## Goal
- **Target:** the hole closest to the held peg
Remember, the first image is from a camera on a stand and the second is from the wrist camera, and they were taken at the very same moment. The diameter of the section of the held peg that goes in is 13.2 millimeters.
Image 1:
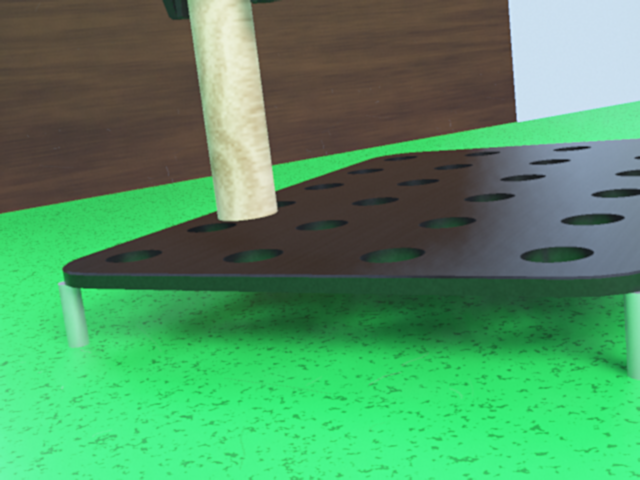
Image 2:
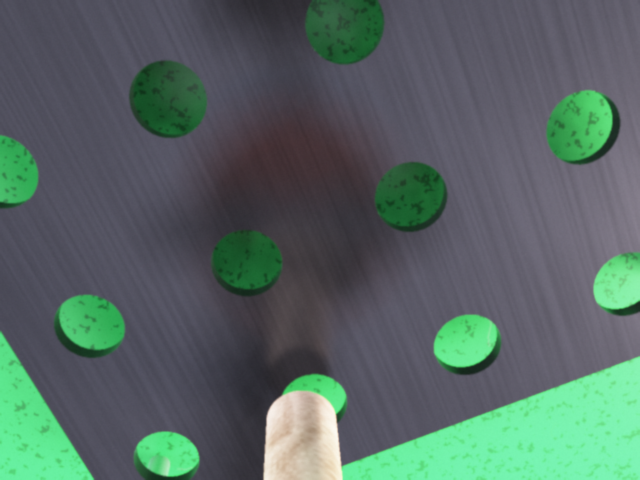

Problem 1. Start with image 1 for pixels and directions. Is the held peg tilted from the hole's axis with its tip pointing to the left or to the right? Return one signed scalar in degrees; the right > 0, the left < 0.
0
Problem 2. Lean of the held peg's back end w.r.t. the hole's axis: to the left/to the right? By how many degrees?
0 degrees
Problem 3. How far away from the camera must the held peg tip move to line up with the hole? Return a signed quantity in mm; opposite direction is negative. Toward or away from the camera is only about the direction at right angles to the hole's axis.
-3.2
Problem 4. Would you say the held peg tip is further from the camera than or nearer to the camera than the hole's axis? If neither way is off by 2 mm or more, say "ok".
Further
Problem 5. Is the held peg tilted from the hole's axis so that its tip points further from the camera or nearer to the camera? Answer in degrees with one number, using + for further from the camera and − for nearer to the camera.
0
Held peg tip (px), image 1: (247, 214)
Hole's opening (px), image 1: (253, 255)
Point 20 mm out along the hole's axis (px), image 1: (241, 165)
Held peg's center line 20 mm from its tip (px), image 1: (235, 124)
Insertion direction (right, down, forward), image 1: [0.11, 0.98, 0.18]
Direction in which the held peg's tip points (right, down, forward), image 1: [0.12, 0.97, 0.19]
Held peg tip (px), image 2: (301, 420)
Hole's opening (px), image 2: (314, 403)
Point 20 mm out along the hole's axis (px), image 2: (317, 464)
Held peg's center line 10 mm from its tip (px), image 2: (302, 452)
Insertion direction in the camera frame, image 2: [-0.04, -0.33, 0.94]
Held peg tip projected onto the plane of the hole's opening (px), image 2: (300, 396)
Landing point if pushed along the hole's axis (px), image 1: (252, 252)
